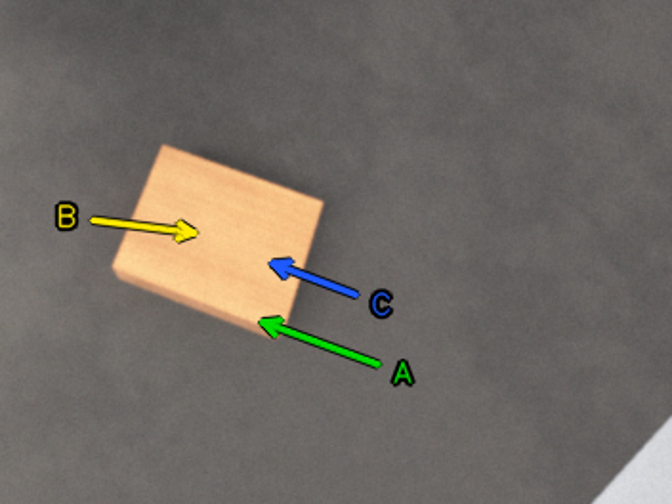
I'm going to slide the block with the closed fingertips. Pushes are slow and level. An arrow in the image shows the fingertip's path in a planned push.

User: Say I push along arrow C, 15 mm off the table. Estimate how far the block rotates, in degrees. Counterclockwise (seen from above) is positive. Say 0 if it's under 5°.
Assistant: 0
